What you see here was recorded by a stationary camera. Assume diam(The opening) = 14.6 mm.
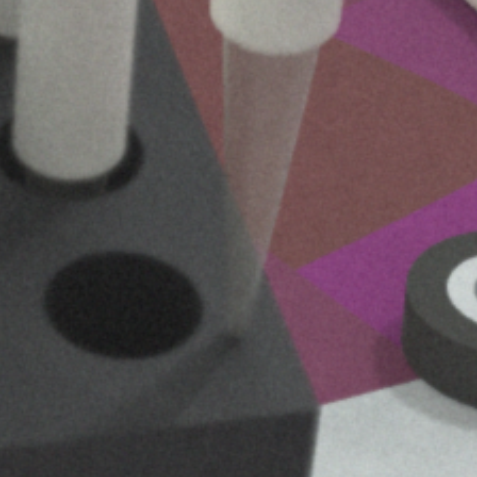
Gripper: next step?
Move the held pipette 10.5 mm left. Then push it straight in.

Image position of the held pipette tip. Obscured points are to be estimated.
(237, 330)

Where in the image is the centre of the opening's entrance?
(123, 304)

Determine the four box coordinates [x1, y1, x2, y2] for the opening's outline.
[43, 251, 202, 360]

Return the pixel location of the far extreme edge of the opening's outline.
(129, 251)

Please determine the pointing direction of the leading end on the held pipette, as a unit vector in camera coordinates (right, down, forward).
[0.01, 0.76, 0.65]

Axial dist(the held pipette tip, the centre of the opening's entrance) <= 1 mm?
yes

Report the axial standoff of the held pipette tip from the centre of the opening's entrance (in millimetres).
0.2 mm

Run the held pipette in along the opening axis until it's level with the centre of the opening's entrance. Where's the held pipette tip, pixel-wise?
(236, 331)
